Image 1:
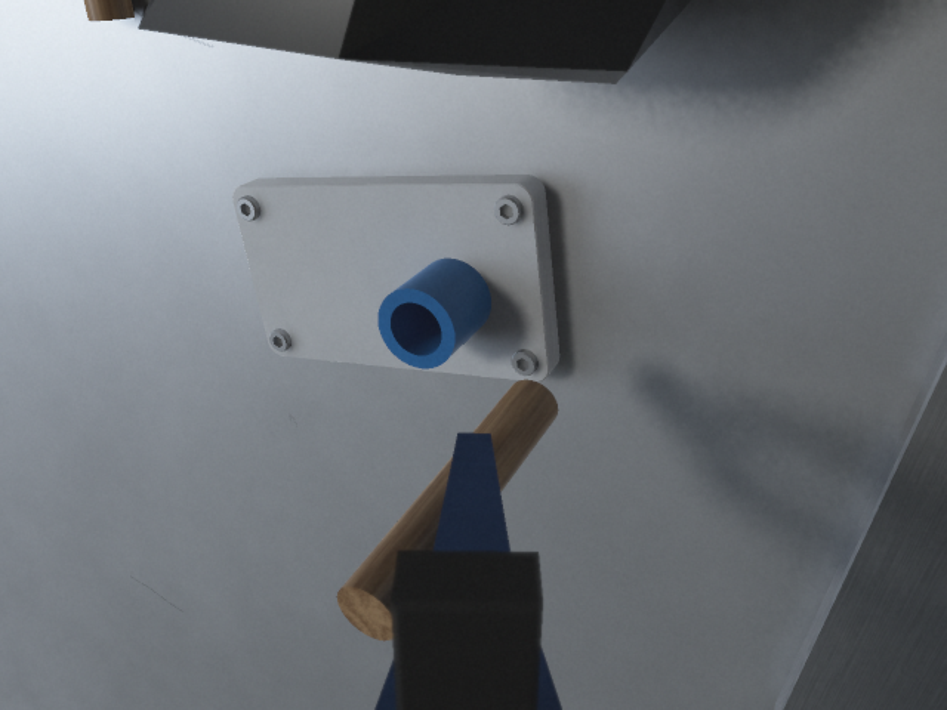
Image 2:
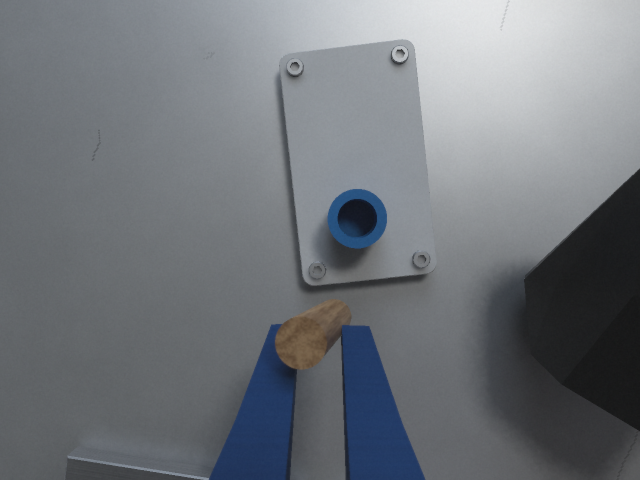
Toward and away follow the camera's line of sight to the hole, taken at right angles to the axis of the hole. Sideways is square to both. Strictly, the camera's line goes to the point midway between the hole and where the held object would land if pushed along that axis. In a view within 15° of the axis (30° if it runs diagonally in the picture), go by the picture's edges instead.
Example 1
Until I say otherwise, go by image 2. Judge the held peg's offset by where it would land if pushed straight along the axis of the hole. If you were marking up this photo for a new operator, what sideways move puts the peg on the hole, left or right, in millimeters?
Right, 7.3 mm
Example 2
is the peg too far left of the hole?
yes
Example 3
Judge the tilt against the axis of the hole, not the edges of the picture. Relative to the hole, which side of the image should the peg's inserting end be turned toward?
Left
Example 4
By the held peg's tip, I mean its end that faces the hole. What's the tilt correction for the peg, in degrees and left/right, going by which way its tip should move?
6° left
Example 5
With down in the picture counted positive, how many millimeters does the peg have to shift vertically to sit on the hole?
-29.9 mm
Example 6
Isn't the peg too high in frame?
No
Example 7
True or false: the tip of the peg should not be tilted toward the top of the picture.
False
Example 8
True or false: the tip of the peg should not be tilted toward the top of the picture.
False
